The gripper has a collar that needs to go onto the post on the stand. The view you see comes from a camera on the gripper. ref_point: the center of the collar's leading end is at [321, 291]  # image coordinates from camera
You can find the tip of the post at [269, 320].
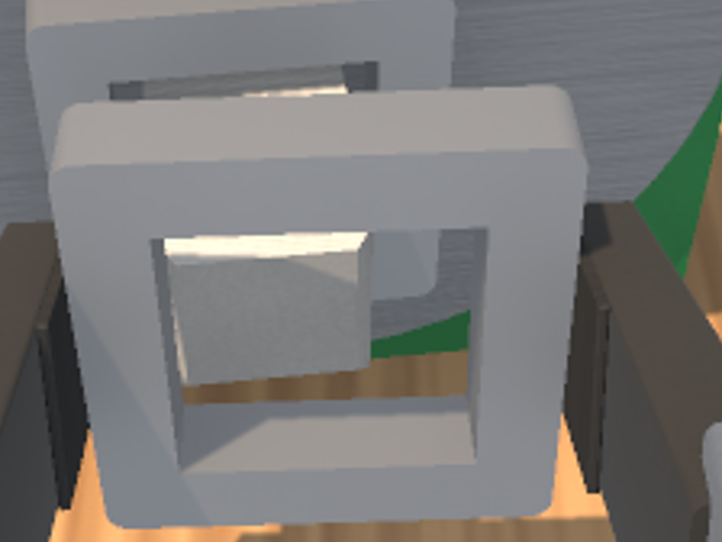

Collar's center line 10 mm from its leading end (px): [323, 355]
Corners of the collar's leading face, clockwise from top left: [57, 102], [573, 82], [538, 447], [115, 460]
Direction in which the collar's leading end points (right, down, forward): [-0.01, -0.67, 0.75]
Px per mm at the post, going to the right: 9.0
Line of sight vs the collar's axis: 40°
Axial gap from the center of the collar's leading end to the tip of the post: 6.5 mm
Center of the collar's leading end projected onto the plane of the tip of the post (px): [313, 248]
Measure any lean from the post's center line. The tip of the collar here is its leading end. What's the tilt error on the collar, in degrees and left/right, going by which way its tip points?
5° right
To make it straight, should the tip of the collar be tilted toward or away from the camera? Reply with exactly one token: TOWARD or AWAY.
TOWARD
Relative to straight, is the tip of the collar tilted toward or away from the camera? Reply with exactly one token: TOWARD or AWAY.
AWAY
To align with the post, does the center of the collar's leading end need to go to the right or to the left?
Left
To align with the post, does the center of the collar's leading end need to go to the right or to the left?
Left
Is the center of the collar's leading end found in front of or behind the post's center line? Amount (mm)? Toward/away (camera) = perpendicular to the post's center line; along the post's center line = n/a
In front, 10.1 mm
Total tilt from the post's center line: 8°
